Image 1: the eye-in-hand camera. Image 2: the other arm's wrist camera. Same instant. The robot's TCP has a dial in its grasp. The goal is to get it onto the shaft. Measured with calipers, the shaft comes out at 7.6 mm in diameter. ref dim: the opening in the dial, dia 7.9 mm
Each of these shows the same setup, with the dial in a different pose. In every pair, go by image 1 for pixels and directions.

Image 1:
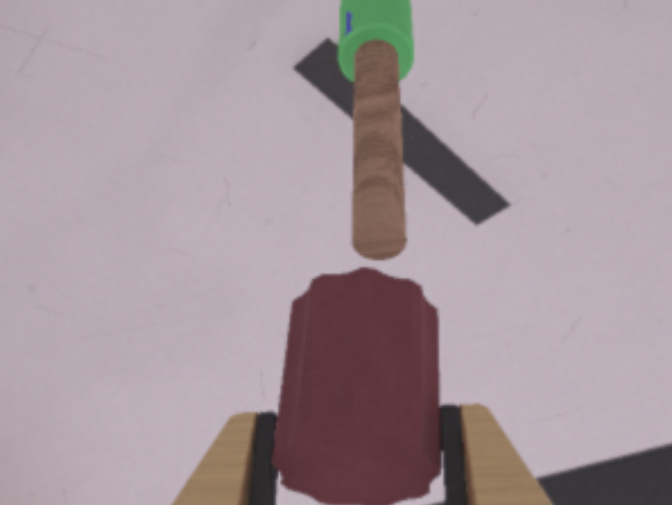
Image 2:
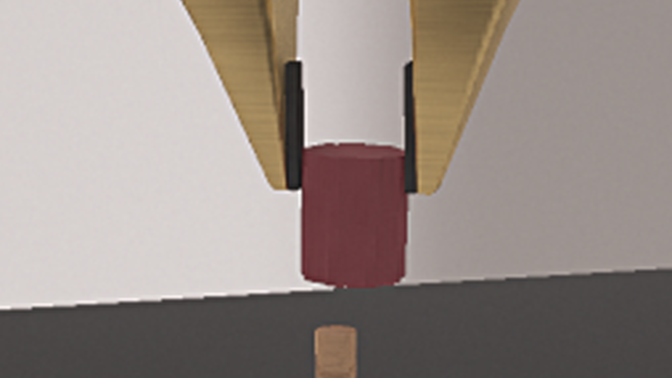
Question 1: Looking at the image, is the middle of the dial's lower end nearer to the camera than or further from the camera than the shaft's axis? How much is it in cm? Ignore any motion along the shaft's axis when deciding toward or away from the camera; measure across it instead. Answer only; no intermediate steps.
further, 0.41 cm
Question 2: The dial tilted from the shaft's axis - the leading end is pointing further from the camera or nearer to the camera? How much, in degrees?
0 degrees
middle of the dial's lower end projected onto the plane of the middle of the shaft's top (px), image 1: (364, 261)
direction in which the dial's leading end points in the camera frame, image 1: [0.05, -0.78, 0.62]

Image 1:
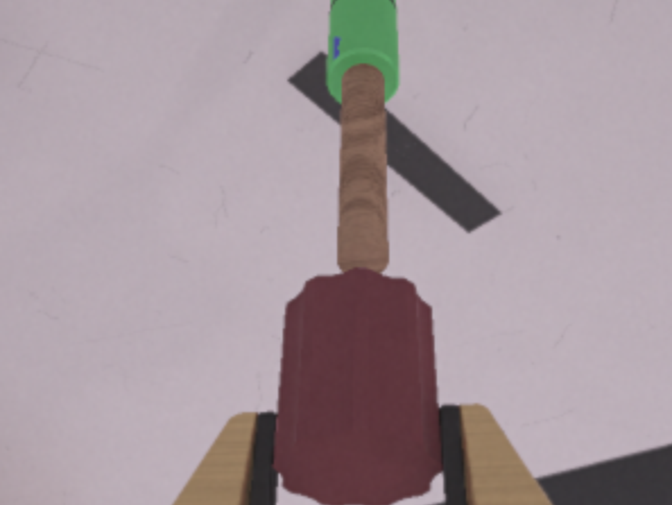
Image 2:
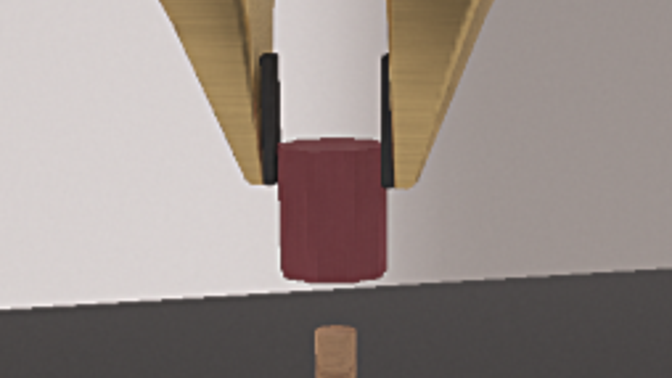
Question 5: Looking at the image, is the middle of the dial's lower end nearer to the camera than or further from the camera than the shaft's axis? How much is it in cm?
nearer, 0.17 cm
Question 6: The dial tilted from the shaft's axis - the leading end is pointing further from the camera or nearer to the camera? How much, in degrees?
0 degrees
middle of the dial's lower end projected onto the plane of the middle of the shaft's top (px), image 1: (358, 252)
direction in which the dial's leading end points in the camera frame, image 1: [0.01, -0.78, 0.63]

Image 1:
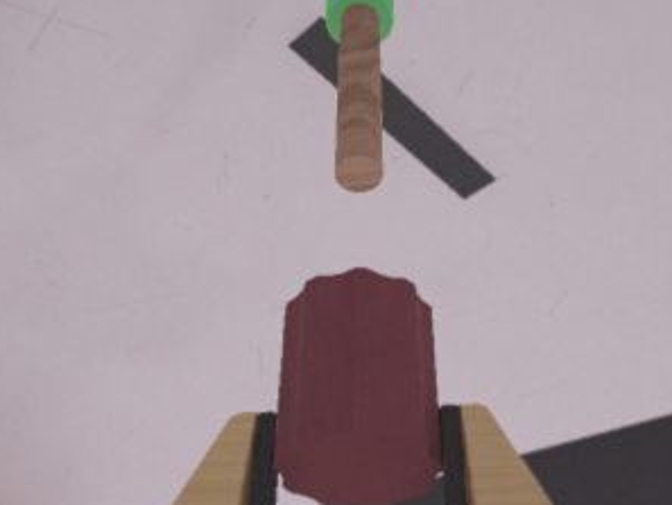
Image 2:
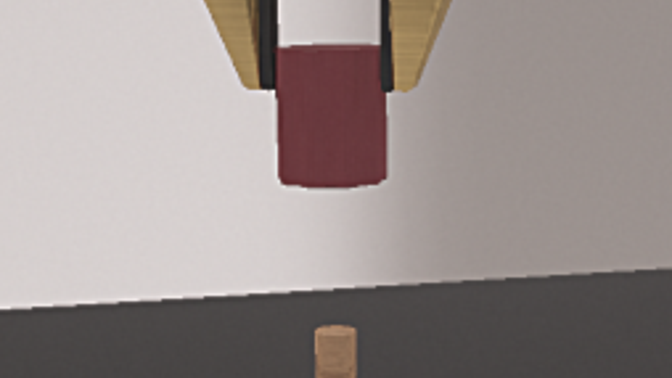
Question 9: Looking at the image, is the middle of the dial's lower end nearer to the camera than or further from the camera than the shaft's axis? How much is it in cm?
0.00 cm
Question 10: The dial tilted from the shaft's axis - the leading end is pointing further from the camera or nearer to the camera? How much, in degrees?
0 degrees
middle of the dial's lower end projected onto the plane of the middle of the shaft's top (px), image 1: (359, 174)
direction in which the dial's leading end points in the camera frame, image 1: [0.01, -0.78, 0.63]

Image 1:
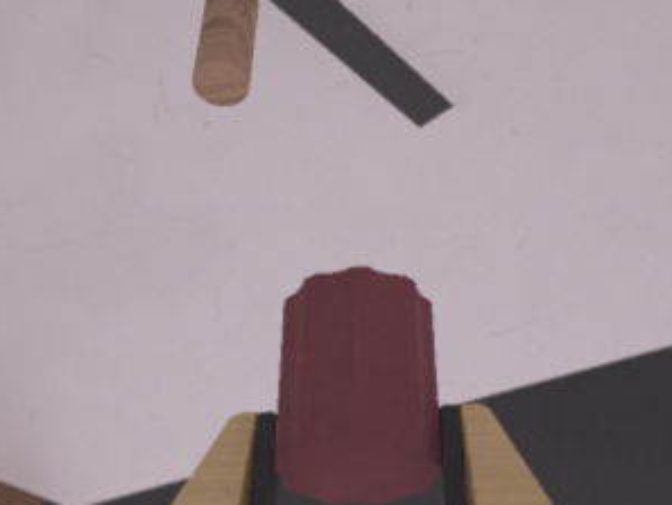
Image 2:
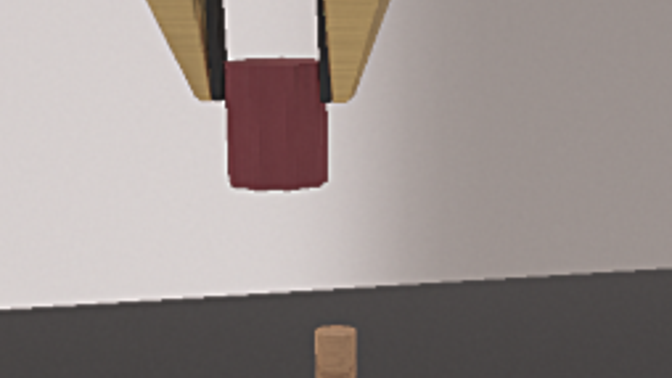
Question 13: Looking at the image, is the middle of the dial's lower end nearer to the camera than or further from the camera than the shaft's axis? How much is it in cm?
further, 1.56 cm
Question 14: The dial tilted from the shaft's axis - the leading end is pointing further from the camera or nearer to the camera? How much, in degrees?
0 degrees
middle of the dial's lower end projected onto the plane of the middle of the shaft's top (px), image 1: (357, 177)
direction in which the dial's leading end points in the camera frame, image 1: [0.00, -0.82, 0.57]

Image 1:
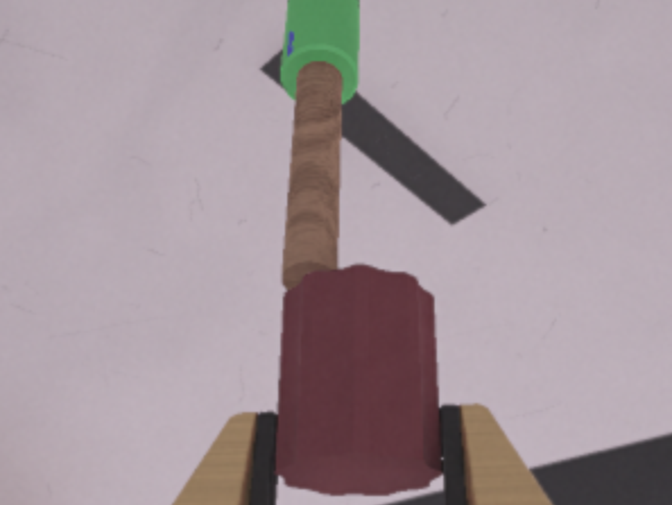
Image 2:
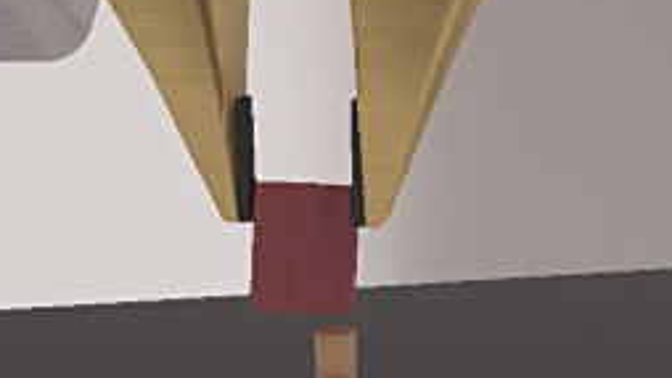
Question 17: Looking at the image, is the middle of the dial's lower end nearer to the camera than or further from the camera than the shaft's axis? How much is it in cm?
nearer, 0.04 cm
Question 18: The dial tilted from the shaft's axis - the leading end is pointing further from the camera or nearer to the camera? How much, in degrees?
nearer, 11 degrees
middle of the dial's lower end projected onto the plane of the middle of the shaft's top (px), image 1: (358, 279)
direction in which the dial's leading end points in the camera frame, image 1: [0.01, -0.89, 0.45]

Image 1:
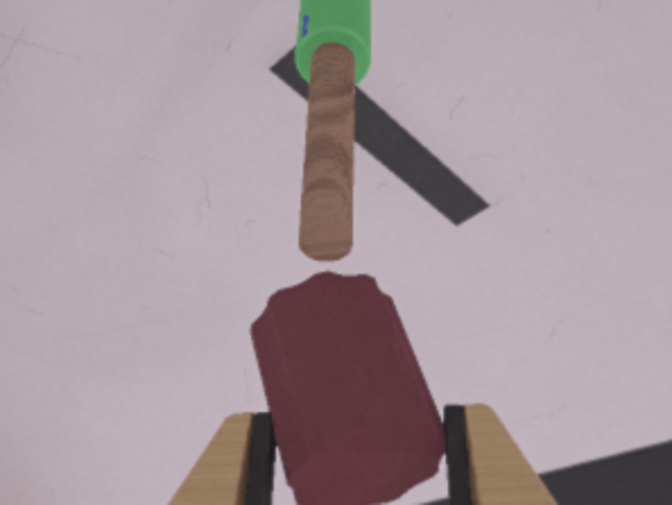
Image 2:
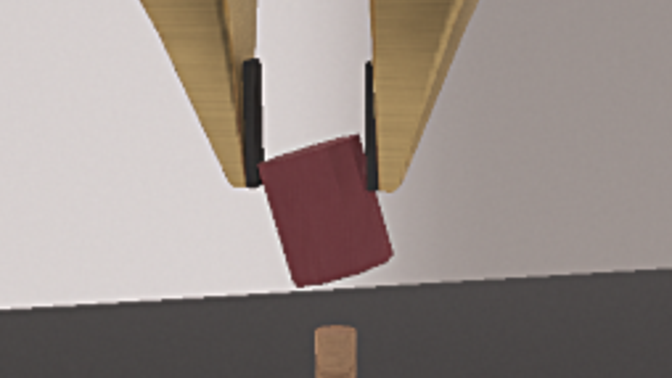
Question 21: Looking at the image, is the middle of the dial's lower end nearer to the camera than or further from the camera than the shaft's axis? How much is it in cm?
further, 0.41 cm
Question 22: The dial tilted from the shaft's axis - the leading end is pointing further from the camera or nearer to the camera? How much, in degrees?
further, 3 degrees
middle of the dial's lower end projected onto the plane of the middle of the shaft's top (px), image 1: (324, 263)
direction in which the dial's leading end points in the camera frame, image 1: [-0.26, -0.73, 0.64]
